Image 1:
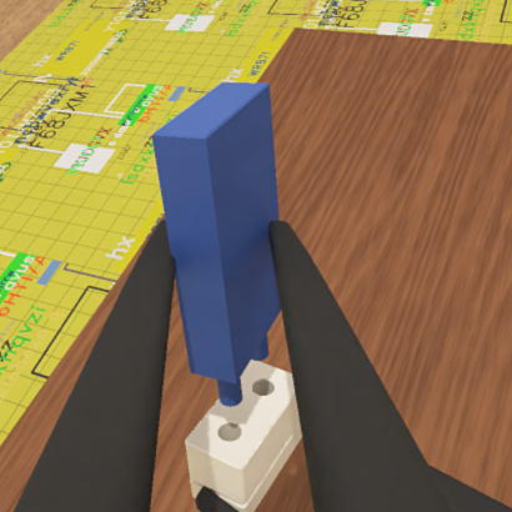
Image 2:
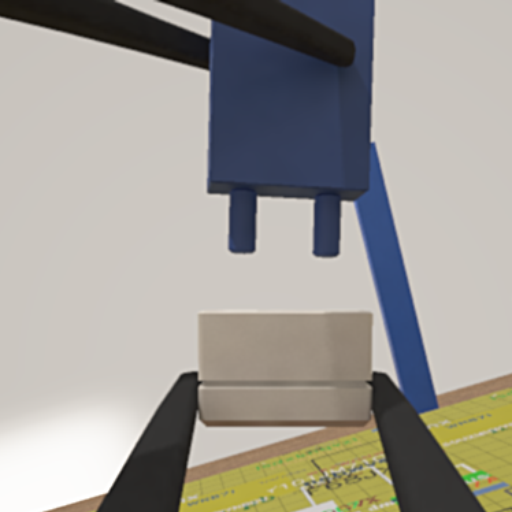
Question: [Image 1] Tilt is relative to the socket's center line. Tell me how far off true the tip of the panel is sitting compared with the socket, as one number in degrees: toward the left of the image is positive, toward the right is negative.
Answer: -3°

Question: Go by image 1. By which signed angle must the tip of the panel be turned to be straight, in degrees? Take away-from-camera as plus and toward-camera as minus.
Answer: +3°

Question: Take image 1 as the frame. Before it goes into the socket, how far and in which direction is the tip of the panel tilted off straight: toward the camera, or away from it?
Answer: 3° toward the camera

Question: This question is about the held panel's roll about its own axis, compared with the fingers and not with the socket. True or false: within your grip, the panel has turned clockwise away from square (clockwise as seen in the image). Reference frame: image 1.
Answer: True

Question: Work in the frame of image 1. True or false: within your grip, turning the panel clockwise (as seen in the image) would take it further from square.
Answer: True

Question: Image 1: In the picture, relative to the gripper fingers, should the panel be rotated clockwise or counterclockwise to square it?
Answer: It should be rotated counterclockwise.

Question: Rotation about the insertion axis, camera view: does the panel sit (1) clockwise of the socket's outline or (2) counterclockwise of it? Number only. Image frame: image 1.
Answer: 2
